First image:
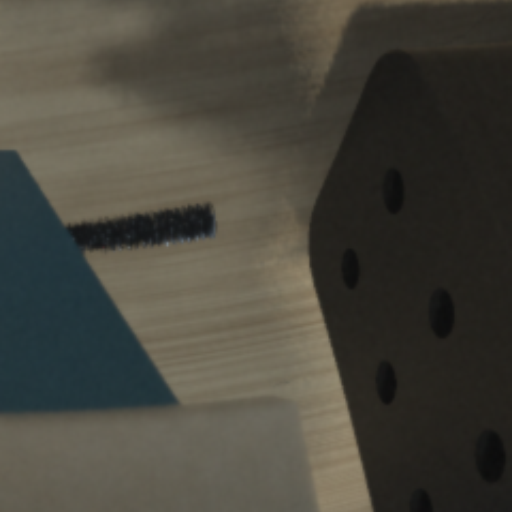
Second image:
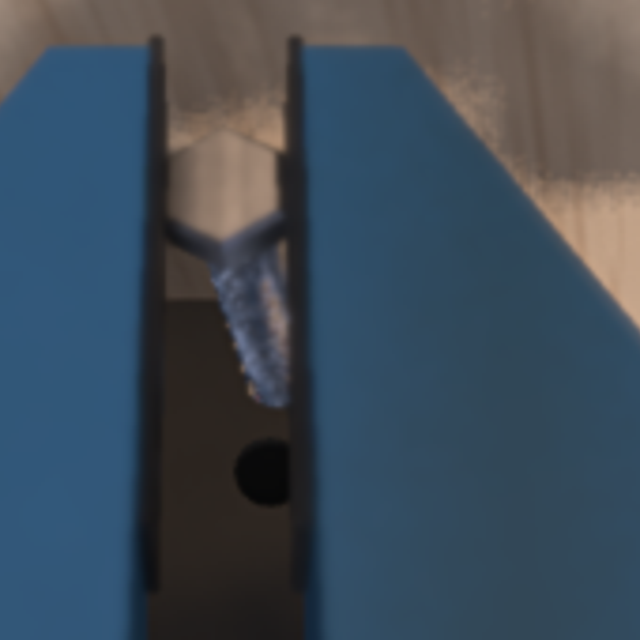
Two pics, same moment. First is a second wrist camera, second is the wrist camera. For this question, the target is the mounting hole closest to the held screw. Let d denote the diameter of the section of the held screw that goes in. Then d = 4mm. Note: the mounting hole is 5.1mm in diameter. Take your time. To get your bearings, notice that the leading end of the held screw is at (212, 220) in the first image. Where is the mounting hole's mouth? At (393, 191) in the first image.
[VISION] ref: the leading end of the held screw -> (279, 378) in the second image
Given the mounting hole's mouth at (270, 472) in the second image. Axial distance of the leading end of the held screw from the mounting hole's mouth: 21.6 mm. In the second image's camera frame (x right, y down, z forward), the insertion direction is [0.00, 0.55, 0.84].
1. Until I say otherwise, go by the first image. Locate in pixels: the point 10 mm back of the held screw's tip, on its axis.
(115, 233)
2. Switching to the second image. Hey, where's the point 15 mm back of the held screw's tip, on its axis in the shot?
(248, 274)
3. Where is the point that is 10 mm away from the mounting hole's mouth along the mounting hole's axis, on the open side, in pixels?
(272, 420)
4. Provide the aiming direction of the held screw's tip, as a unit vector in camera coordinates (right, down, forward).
[0.14, 0.54, 0.83]
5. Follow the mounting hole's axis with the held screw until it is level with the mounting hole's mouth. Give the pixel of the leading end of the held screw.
(272, 496)
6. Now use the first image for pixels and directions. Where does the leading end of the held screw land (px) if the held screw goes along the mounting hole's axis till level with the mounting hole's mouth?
(399, 203)
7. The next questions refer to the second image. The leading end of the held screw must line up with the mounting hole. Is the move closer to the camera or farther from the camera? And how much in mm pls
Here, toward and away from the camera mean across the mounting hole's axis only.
1.8 mm farther
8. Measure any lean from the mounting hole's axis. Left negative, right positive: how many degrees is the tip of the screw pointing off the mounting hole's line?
8°
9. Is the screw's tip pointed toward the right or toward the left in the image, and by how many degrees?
Toward the right, 8°
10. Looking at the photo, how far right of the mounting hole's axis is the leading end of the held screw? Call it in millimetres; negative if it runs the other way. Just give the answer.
0.3
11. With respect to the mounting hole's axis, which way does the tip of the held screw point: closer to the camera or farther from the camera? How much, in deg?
1° farther
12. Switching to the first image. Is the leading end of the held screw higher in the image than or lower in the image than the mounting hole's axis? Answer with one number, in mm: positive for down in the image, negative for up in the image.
1.4
